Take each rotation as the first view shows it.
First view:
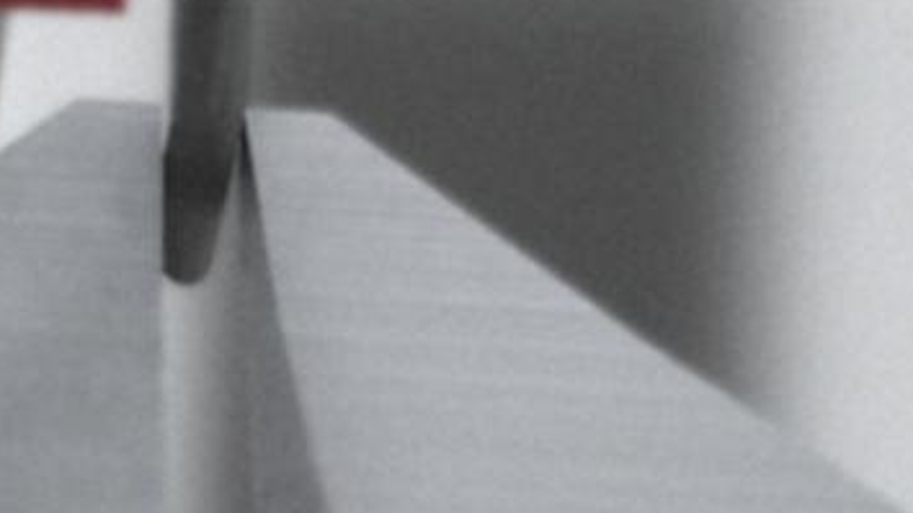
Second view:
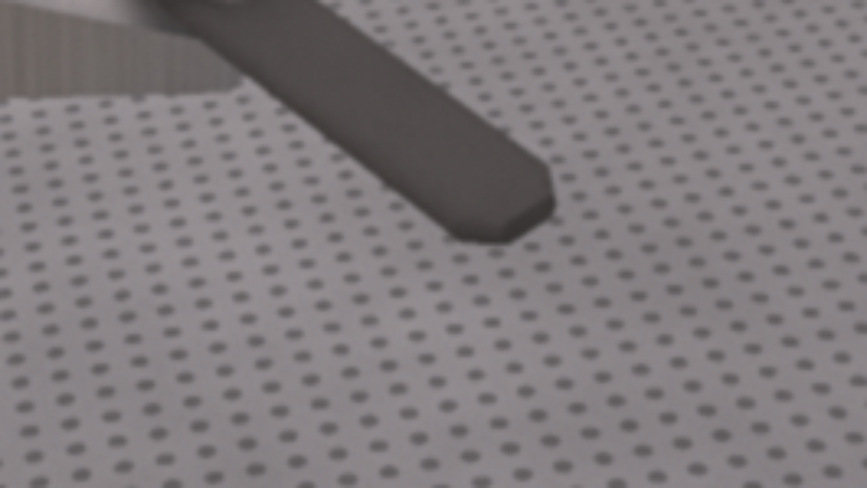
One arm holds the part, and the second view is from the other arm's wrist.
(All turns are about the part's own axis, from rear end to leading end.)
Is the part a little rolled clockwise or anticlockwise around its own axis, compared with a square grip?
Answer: Clockwise
